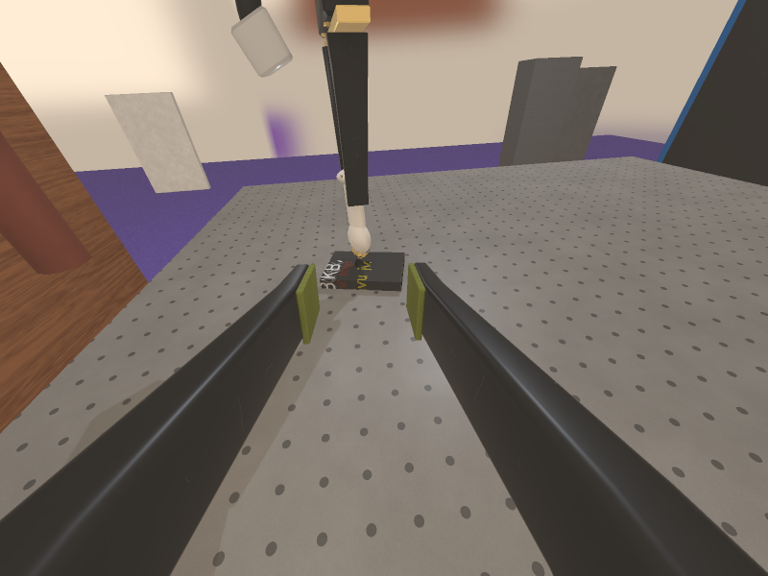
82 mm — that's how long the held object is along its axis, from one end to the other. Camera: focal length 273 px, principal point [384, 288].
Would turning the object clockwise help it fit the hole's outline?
Yes.
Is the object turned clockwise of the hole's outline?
No.
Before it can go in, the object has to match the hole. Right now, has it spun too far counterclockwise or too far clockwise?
counterclockwise
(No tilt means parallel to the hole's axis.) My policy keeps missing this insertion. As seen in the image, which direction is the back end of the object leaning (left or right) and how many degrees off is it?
Left, 2 degrees
